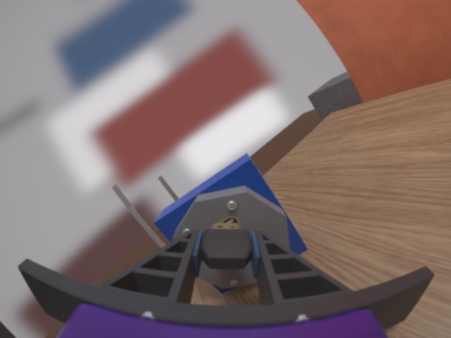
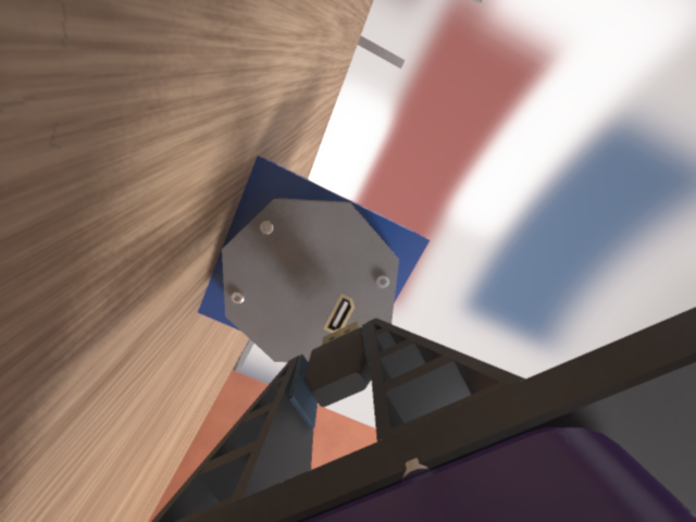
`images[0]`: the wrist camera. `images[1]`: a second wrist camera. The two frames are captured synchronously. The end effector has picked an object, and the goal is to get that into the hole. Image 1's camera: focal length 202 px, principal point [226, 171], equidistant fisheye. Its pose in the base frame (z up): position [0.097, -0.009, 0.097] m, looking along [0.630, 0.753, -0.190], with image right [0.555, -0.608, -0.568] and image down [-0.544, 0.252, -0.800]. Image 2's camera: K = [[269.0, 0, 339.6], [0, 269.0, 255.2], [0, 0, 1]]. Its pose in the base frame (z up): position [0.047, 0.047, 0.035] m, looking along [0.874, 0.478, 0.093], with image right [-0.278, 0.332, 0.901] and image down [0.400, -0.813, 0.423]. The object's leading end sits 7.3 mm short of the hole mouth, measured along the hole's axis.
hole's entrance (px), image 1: [224, 225]
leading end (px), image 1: [226, 226]
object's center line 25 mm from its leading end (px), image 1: [226, 257]
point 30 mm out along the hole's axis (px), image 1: [223, 260]
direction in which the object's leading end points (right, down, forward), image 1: [-0.01, -0.25, 0.97]
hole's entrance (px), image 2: [340, 315]
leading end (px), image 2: [342, 333]
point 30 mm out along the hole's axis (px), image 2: [339, 364]
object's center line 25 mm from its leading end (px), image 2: [339, 380]
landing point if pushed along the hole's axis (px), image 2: [342, 323]
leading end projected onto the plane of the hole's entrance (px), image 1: [226, 219]

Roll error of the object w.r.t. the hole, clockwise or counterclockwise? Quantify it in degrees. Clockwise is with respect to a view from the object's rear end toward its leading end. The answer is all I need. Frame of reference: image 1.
clockwise, 35.5°

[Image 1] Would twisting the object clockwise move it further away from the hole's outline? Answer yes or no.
Yes

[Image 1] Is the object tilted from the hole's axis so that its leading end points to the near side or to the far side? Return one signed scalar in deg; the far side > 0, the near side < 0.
-0.7

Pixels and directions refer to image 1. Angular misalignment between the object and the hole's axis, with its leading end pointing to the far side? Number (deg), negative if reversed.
-0.7

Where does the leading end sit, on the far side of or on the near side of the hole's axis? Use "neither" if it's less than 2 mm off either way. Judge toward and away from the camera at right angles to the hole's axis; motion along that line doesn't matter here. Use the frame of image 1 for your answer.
near side

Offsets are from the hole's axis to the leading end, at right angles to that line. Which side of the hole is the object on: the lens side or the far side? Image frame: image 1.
the lens side

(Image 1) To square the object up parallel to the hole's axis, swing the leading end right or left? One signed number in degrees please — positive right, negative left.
1.5
